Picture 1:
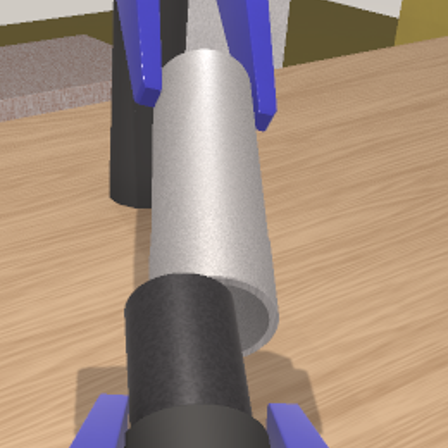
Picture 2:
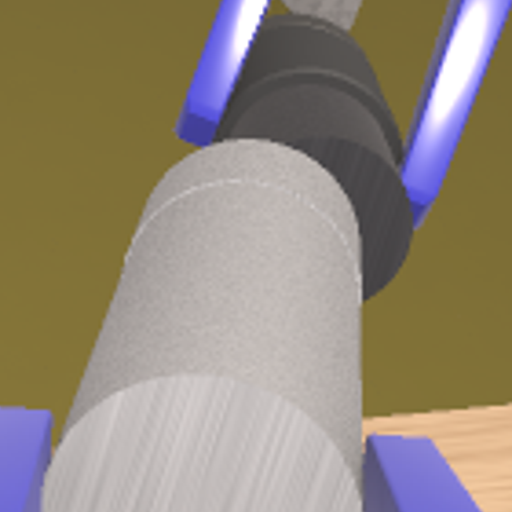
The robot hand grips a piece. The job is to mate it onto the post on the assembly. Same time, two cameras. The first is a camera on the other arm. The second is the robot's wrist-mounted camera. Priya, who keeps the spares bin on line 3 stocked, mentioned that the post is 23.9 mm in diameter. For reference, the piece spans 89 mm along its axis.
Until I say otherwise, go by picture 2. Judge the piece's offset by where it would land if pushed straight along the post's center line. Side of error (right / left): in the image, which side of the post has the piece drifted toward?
Left
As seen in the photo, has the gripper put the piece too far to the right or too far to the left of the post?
It has put it too far to the left.
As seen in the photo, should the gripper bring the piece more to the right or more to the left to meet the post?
It should bring it more to the right.
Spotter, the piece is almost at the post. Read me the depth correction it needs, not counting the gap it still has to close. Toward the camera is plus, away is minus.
+1.0 mm
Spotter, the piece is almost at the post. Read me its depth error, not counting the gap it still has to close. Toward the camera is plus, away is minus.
-1.0 mm
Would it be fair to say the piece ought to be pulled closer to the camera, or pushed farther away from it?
pulled
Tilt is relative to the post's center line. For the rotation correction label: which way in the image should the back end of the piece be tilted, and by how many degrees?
Right, 4°
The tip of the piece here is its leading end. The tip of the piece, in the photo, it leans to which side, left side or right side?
right
